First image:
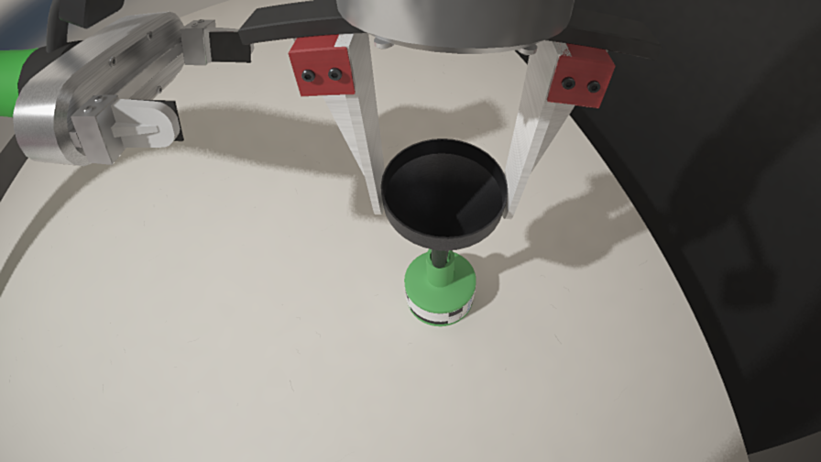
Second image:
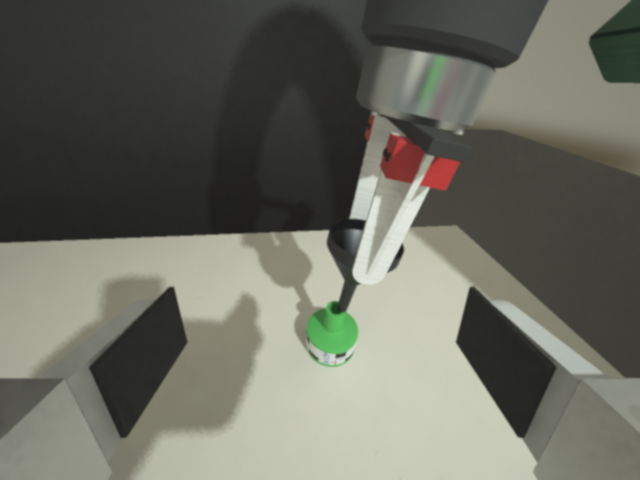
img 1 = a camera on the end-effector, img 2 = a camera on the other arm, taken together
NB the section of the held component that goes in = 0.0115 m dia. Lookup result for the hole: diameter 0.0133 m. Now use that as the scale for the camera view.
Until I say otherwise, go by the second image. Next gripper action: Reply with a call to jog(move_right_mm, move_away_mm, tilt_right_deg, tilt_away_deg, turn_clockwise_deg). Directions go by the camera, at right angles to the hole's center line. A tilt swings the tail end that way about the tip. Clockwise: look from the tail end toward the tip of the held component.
jog(-5.3, -0.3, -6, -3, 0)
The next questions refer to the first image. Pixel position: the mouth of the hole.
x=440, y=256
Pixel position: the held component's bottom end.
x=439, y=261
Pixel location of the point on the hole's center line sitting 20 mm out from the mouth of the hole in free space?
x=440, y=236
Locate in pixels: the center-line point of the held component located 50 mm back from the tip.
x=442, y=216
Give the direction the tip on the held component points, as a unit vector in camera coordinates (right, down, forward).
[0.03, 0.52, 0.85]
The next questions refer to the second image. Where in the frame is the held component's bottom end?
x=341, y=308
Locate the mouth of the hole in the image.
x=335, y=308
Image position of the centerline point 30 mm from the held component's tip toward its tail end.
x=350, y=284
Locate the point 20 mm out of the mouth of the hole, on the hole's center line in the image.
x=338, y=293
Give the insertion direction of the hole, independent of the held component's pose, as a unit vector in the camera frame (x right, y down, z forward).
[-0.07, 0.81, 0.58]
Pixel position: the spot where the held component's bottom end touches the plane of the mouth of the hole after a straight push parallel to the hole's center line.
x=341, y=309
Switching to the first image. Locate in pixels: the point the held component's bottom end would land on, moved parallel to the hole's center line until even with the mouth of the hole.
x=439, y=263
